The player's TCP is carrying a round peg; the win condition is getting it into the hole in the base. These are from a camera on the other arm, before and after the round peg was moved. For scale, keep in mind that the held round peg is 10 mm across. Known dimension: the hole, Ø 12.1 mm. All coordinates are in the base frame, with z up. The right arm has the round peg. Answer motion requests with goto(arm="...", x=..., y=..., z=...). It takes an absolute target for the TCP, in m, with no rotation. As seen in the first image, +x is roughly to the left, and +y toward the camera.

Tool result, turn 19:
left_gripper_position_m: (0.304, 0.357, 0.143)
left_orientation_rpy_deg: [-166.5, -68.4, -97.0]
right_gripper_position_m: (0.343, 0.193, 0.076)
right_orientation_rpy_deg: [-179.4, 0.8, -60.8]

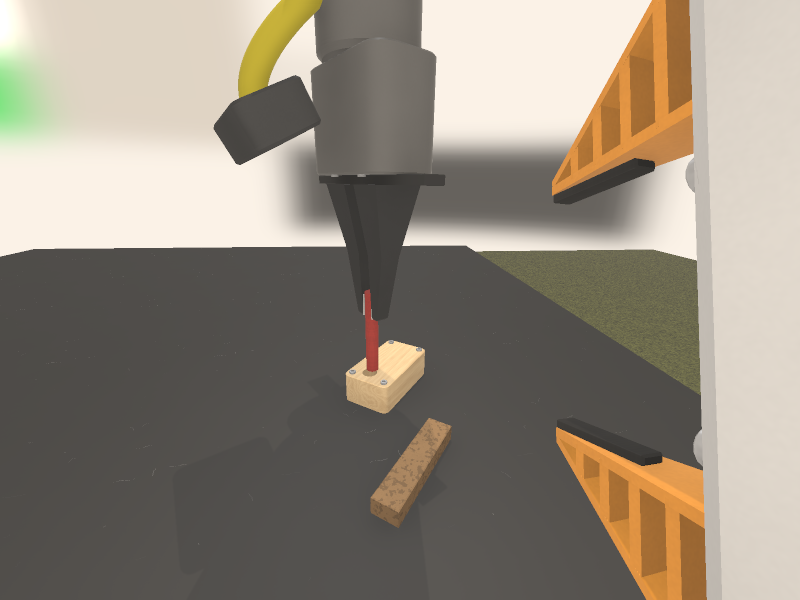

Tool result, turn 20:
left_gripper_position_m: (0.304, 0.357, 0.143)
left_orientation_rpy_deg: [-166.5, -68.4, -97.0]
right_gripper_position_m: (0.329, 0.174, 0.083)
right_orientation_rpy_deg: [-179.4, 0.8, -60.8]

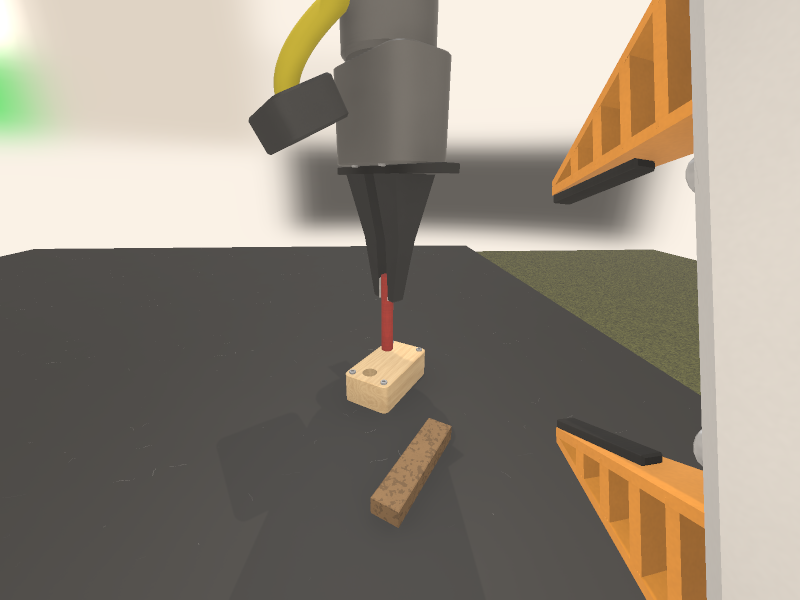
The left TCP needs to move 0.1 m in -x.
goto(arm="left", x=0.204, y=0.357, z=0.143)
